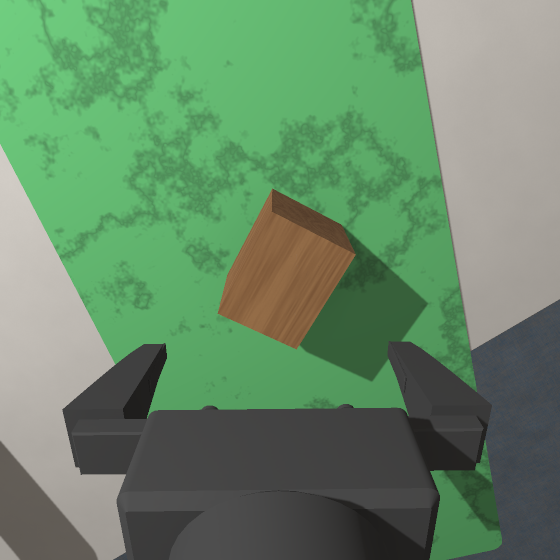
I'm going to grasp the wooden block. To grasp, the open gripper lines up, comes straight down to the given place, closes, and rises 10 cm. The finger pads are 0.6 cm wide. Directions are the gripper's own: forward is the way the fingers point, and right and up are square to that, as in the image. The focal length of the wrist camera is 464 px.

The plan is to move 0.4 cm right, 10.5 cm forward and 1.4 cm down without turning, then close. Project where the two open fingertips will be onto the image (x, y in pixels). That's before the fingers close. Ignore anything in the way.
[215, 276] and [352, 274]

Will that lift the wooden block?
Yes.
